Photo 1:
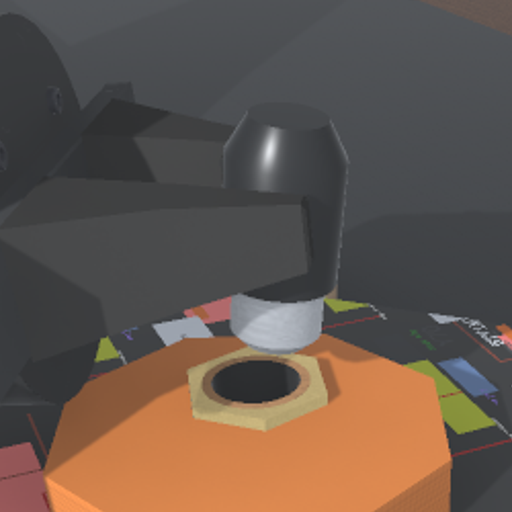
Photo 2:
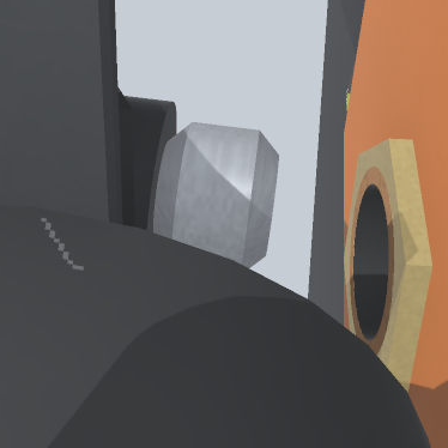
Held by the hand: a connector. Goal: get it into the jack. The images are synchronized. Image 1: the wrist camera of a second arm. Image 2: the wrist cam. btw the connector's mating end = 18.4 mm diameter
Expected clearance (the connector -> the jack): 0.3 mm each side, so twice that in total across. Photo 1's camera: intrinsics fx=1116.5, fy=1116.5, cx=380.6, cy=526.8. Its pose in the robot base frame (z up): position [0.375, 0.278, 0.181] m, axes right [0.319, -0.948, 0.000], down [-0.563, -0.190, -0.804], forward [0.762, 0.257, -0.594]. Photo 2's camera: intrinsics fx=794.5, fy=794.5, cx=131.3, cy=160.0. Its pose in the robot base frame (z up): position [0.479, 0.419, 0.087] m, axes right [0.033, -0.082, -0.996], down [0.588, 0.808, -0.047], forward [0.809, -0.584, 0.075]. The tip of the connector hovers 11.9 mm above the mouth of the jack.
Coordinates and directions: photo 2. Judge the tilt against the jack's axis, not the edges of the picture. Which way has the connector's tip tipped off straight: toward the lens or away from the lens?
Toward the lens, by 4.2°.

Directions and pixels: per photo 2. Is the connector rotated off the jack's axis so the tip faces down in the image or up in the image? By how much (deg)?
5.2° down

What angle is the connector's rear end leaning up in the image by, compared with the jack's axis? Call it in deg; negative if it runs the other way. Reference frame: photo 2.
5.2

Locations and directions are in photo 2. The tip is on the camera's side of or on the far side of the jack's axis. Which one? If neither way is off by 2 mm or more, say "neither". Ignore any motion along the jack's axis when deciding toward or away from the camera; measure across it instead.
neither
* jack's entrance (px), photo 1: (256, 381)
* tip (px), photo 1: (275, 339)
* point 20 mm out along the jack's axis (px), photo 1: (249, 294)
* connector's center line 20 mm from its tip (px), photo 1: (280, 247)
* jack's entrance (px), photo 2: (369, 261)
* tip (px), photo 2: (272, 205)
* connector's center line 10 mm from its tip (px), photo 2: (193, 194)
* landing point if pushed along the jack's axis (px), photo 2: (368, 210)
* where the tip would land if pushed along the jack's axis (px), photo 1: (278, 390)
